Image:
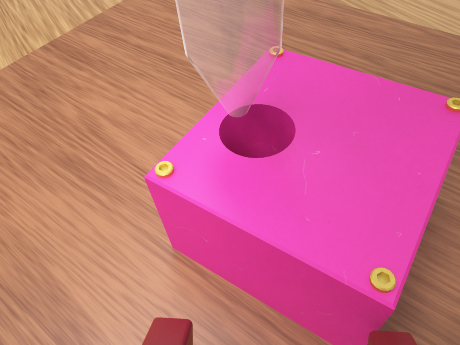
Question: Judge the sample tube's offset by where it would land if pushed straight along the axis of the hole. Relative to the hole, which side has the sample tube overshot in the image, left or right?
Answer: Left
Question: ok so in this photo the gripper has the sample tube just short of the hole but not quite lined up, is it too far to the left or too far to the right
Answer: too far to the left
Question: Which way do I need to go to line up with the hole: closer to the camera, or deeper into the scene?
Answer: Deeper into the scene.
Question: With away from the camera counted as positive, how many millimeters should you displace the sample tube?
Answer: 4 mm
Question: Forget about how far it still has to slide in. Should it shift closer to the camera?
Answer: No
